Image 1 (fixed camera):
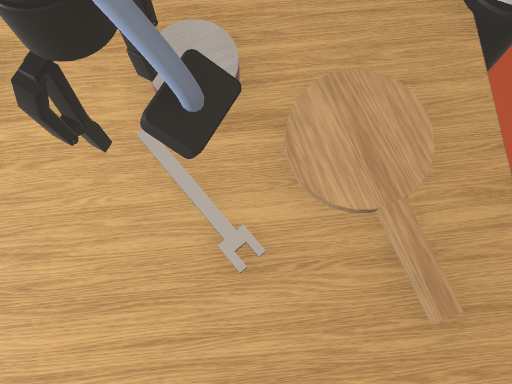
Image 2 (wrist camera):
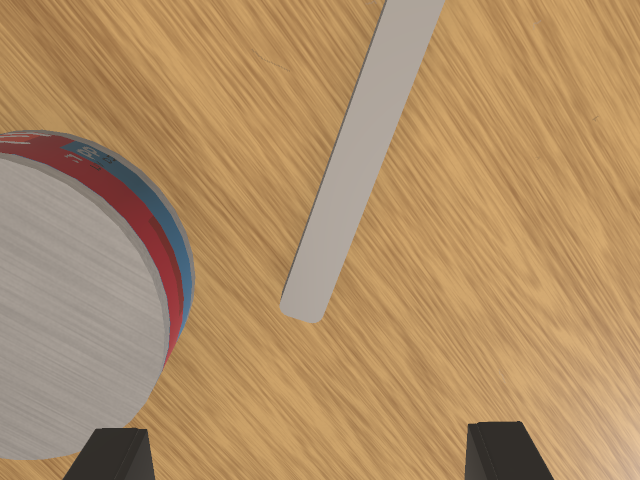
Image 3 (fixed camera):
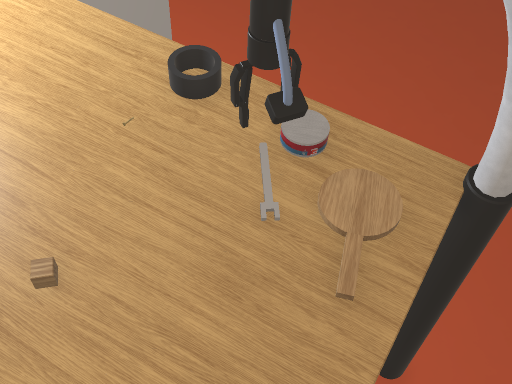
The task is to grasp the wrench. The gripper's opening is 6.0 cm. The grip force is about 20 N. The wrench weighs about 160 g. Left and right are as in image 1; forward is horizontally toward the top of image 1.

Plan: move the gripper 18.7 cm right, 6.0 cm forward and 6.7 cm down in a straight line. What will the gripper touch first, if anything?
The paddle
